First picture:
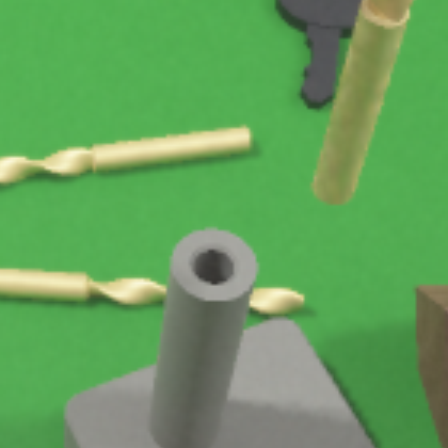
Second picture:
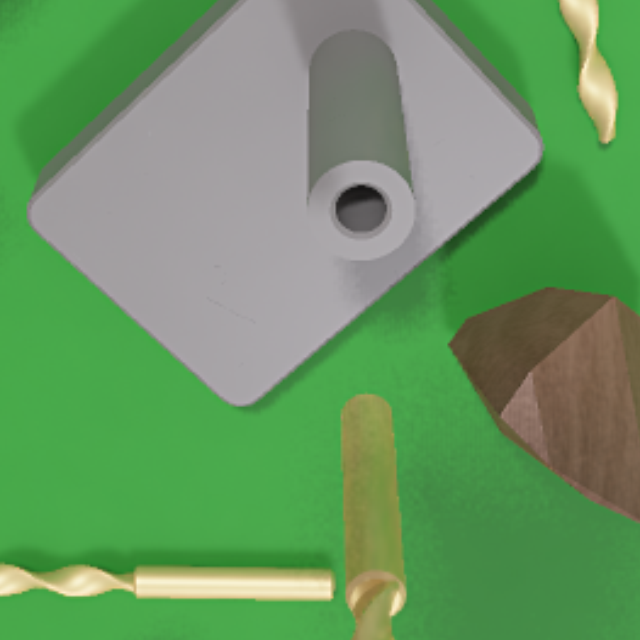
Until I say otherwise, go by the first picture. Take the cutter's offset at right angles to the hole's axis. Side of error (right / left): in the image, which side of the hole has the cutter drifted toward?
Right

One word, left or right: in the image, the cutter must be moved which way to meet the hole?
left

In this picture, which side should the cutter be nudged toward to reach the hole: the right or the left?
It should be nudged toward the left.

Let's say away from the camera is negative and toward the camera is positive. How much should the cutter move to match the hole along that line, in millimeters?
-0.7 mm

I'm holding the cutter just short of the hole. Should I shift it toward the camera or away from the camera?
I should shift it away from the camera.

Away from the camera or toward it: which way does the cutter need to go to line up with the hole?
away
